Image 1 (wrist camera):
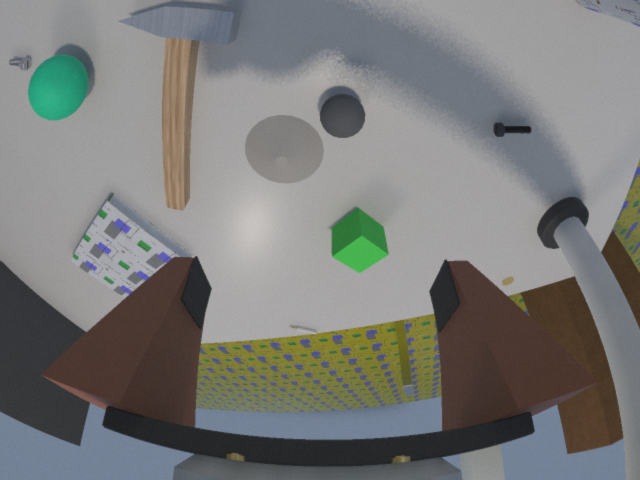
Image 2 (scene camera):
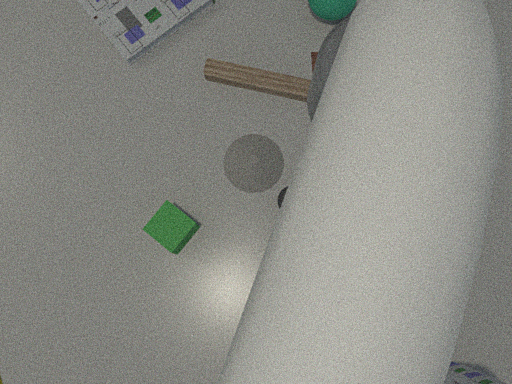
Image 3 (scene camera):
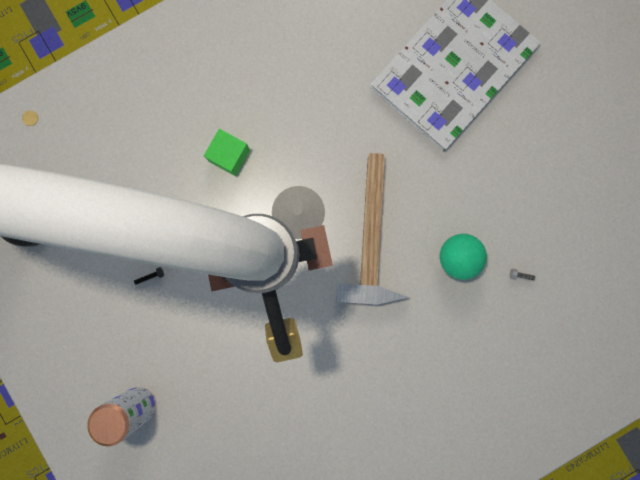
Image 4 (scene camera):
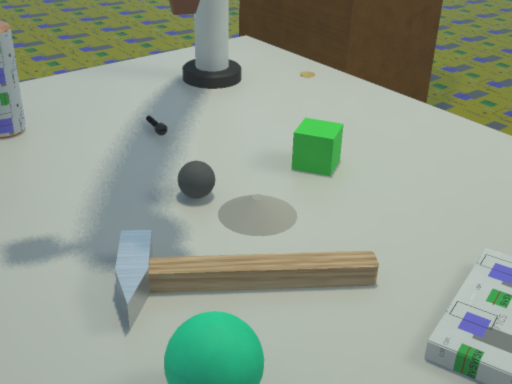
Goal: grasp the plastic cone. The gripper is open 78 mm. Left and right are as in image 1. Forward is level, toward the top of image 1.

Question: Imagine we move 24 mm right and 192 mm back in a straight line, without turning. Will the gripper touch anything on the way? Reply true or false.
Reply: false
